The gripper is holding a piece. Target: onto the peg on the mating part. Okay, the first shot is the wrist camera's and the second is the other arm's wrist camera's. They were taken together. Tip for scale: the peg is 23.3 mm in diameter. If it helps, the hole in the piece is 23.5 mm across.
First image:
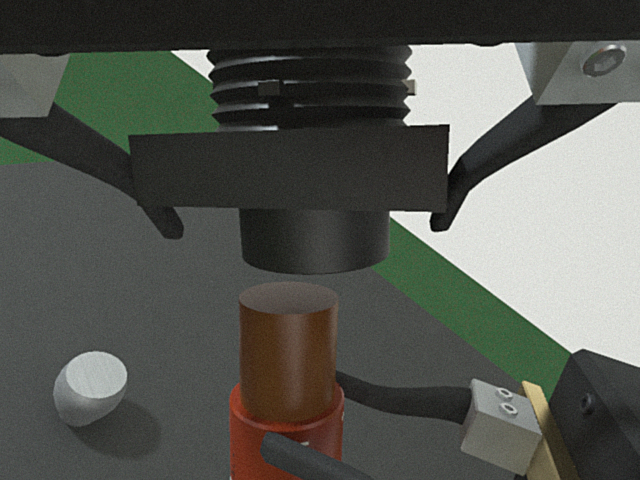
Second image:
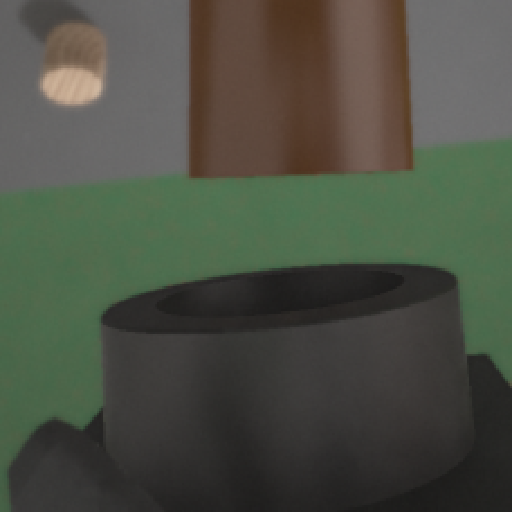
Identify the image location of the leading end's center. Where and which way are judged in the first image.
(316, 252)
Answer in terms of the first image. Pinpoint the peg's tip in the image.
(289, 296)
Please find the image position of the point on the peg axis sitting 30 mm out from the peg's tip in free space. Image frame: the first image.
(291, 166)
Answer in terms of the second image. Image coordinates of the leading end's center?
(281, 290)
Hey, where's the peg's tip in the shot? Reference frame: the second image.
(302, 175)
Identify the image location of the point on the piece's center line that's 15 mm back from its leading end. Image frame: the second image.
(294, 460)
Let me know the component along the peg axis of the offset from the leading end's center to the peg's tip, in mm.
10.6 mm
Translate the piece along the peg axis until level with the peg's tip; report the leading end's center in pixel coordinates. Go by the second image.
(279, 175)
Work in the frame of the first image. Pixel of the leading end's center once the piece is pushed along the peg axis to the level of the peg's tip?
(314, 296)
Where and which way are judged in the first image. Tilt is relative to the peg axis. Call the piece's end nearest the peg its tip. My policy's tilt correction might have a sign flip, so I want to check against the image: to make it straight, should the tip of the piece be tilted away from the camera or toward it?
The tip should be tilted toward the camera.
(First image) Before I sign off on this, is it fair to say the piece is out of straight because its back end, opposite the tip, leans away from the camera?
No
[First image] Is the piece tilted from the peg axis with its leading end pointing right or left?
right
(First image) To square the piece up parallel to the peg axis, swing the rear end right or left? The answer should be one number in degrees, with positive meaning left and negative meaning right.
-3
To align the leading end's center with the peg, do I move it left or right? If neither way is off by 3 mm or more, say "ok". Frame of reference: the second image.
ok
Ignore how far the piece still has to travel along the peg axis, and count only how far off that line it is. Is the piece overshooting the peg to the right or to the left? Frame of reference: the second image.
left
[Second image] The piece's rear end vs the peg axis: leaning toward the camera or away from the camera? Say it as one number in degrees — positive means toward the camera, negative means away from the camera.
-2
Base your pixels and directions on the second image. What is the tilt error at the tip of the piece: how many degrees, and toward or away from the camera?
2° toward the camera
